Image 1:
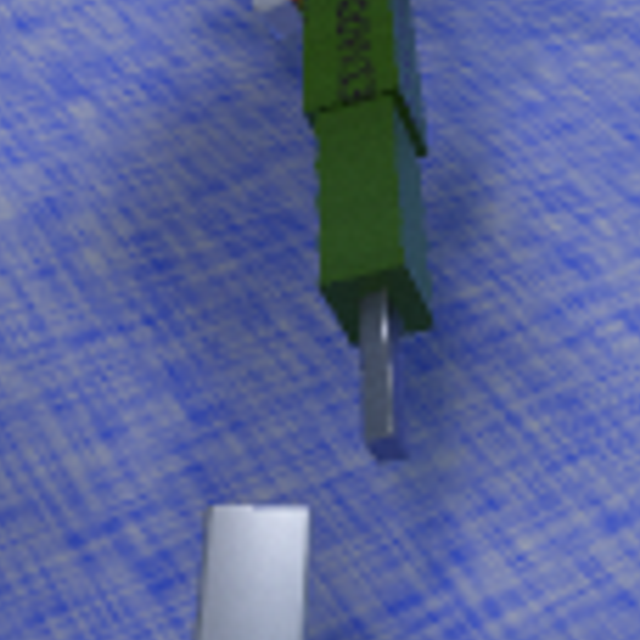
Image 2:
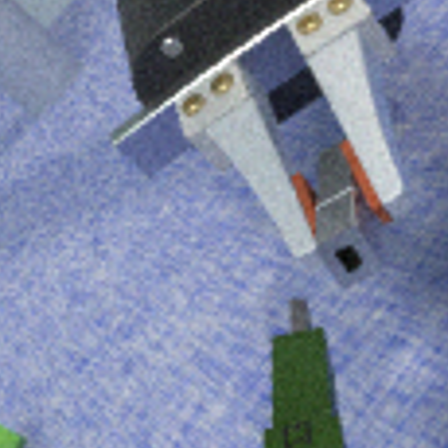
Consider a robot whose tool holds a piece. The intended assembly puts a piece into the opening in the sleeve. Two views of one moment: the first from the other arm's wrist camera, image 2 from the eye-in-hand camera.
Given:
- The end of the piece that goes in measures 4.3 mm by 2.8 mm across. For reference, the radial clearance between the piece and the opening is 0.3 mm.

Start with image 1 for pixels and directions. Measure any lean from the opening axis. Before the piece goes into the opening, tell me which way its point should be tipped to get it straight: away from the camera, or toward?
Away
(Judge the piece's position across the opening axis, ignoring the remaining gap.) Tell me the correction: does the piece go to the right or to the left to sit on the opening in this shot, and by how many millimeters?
To the left, 9.4 millimeters
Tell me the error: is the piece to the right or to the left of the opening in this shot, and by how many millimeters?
To the right, 9.4 millimeters
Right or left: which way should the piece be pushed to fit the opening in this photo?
It should be pushed to the left.
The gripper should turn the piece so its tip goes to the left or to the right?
So the tip goes to the left.
